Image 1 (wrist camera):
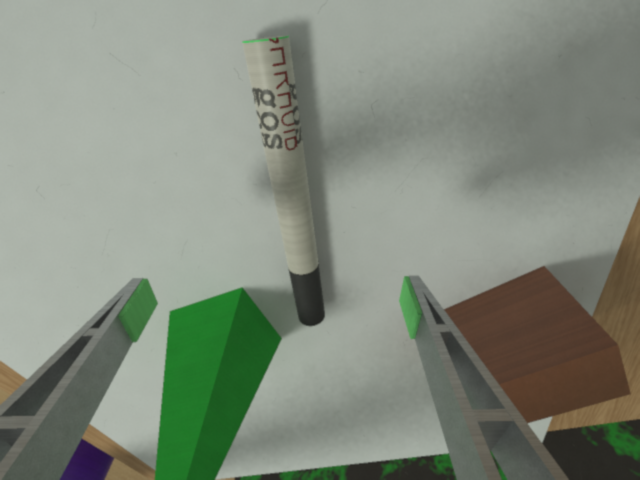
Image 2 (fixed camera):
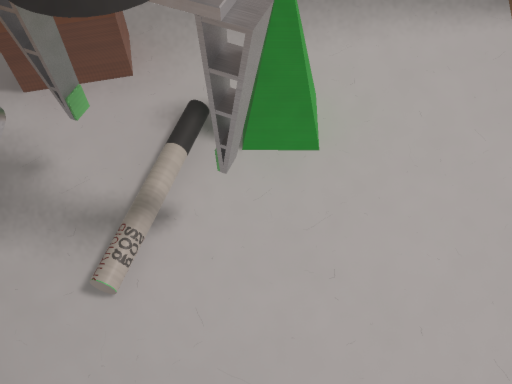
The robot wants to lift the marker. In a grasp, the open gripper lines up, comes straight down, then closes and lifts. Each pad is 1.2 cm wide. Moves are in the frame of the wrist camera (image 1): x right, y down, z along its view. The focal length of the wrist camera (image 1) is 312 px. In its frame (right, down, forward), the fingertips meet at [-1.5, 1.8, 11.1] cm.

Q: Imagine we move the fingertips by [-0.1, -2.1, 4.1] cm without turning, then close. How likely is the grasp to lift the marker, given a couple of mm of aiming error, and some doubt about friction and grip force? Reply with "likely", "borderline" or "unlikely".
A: likely
